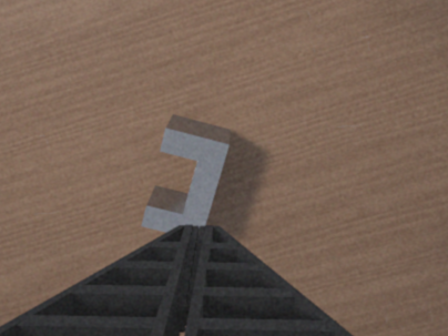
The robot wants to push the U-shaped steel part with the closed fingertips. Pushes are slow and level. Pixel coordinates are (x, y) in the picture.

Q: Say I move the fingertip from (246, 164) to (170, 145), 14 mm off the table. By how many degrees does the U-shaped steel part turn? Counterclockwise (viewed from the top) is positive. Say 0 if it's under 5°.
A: 52
